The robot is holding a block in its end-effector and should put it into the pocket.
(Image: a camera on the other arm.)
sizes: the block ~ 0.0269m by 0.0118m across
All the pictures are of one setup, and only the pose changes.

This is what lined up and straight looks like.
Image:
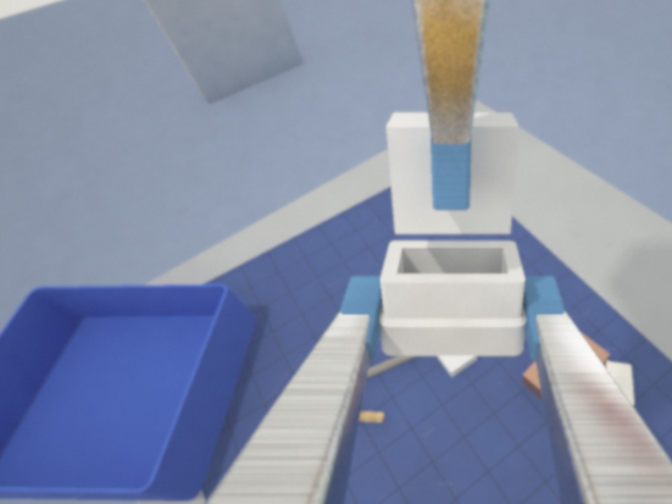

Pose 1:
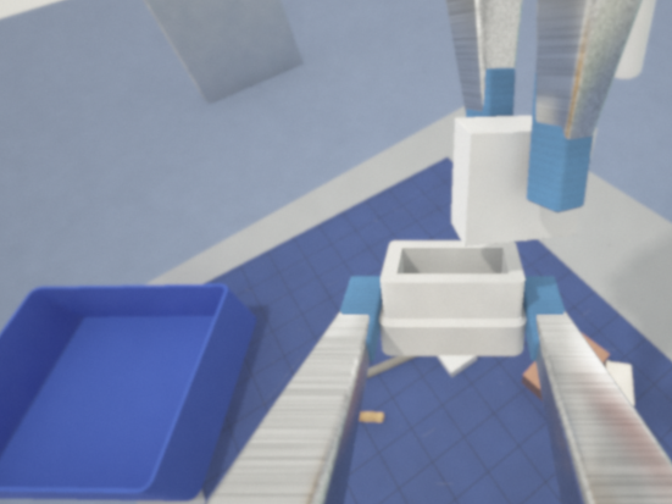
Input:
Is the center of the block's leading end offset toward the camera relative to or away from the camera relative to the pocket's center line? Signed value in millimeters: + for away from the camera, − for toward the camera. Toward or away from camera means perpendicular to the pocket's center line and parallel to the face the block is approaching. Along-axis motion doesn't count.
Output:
-2
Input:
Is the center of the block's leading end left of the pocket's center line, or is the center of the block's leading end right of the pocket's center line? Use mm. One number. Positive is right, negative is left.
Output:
14
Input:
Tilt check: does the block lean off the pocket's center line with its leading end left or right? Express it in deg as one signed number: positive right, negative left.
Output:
-2
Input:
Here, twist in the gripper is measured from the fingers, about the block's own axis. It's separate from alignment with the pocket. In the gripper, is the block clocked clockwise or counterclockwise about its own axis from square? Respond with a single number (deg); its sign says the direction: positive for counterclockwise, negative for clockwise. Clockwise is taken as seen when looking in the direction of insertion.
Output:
-15
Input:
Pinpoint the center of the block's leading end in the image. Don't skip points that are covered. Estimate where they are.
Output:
(511, 228)

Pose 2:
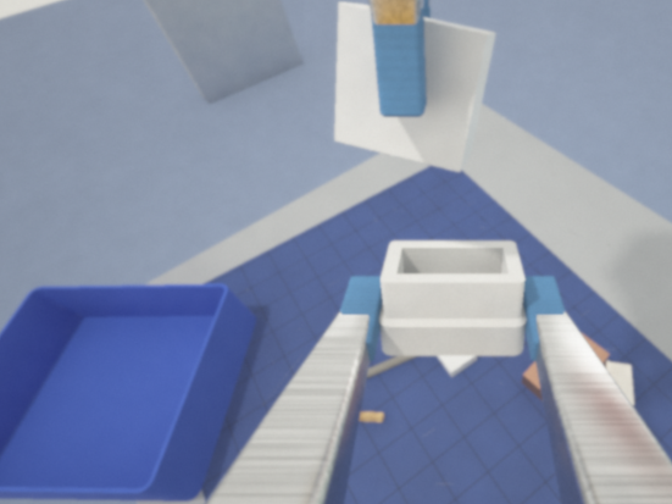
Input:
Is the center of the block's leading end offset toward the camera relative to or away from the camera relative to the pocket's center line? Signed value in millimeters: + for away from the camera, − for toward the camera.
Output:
-3
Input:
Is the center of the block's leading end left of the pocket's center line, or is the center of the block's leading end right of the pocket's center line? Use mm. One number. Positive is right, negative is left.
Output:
-10
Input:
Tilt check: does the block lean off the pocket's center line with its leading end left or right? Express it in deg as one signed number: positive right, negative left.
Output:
-10
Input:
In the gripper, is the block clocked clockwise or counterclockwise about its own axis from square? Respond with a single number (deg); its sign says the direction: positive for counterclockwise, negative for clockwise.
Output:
-13
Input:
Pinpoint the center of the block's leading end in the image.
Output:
(405, 149)

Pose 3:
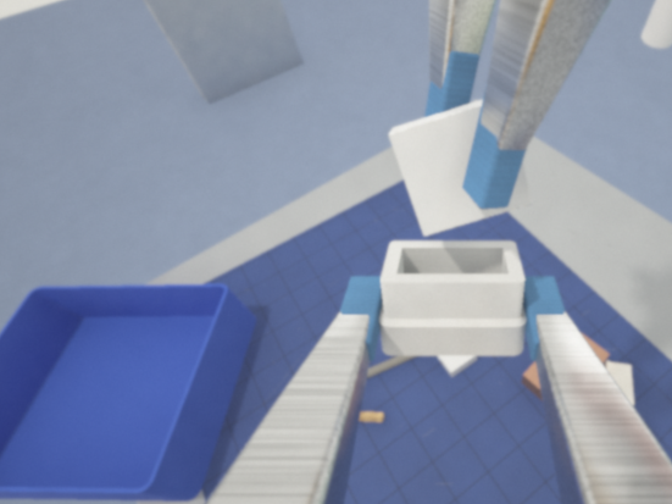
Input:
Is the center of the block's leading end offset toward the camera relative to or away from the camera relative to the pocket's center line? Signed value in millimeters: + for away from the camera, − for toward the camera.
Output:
3
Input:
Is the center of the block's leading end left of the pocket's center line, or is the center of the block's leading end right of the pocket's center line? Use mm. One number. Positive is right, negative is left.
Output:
6
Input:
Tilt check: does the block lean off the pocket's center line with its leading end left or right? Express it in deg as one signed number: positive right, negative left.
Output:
17
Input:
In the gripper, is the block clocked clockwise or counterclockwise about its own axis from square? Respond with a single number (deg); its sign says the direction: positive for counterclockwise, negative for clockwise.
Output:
-17
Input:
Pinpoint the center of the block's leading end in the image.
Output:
(475, 212)

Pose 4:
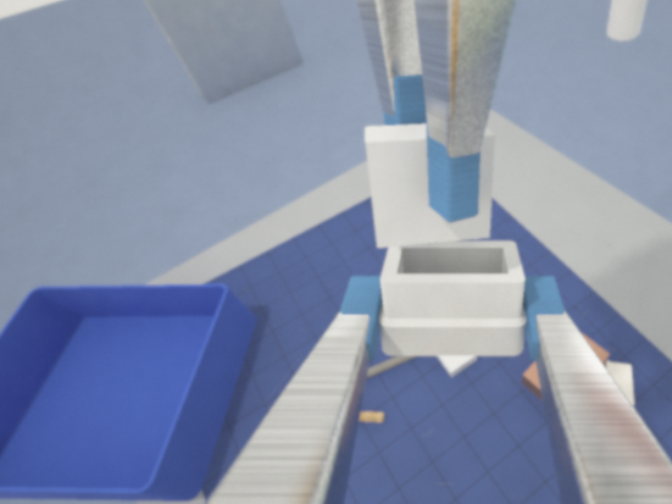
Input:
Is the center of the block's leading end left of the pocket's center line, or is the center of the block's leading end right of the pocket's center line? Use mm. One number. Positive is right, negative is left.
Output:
-5
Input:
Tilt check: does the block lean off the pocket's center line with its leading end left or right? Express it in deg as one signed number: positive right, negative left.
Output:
0
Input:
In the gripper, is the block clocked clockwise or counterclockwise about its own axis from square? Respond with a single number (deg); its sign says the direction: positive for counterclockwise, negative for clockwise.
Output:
-19
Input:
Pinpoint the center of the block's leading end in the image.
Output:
(431, 231)

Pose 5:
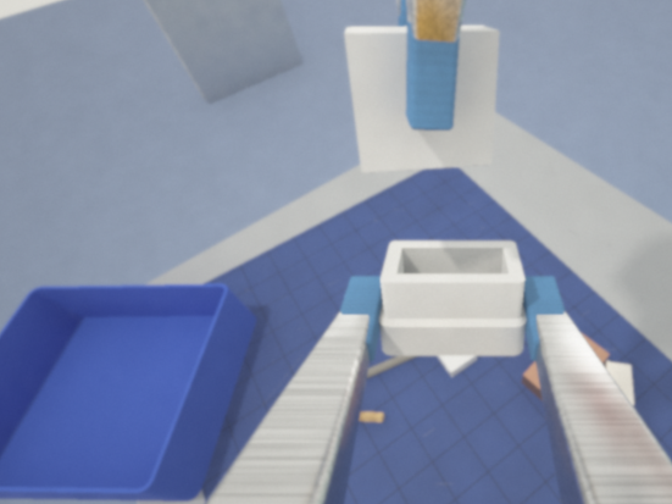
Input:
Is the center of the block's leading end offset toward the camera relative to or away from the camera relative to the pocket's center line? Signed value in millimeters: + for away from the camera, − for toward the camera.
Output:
-3
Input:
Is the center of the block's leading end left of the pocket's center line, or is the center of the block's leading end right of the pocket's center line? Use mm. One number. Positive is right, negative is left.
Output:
-6
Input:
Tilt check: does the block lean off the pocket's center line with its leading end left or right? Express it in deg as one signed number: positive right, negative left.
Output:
0
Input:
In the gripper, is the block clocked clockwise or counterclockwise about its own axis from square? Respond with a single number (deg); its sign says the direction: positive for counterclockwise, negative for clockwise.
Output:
0
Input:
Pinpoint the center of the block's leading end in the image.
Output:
(424, 159)

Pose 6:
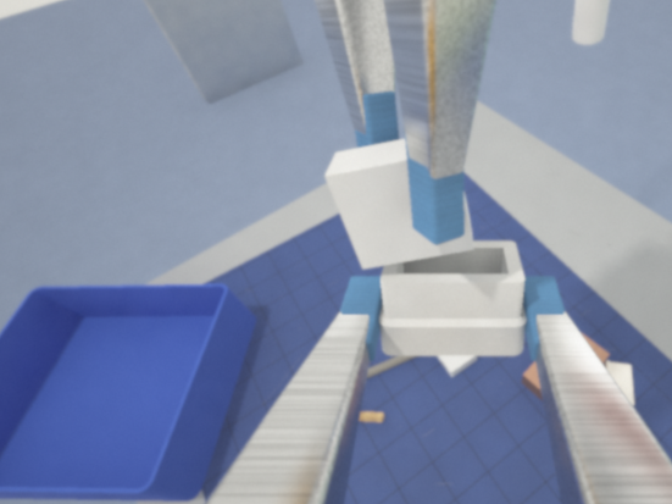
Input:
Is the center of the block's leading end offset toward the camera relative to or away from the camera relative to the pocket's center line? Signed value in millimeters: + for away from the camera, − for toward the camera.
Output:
-2
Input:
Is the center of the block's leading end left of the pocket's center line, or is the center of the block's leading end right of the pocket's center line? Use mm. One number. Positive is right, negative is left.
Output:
-9
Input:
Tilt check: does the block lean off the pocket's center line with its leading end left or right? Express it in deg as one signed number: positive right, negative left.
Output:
11
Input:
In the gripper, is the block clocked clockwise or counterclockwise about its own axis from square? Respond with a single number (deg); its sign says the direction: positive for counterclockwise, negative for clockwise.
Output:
-31
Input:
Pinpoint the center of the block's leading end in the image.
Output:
(418, 245)

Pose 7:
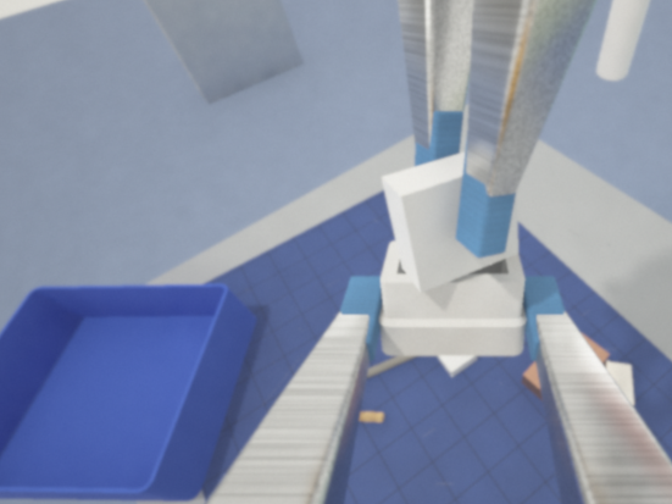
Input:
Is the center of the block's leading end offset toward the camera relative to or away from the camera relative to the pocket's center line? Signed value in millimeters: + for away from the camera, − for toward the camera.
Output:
-3
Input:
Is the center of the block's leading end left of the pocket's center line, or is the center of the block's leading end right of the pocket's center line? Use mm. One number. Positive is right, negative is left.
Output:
2
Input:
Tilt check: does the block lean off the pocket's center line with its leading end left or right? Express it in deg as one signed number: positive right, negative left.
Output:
7
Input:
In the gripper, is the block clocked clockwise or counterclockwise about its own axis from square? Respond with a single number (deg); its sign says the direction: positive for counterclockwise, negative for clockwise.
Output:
-3
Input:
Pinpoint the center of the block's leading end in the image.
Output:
(460, 261)
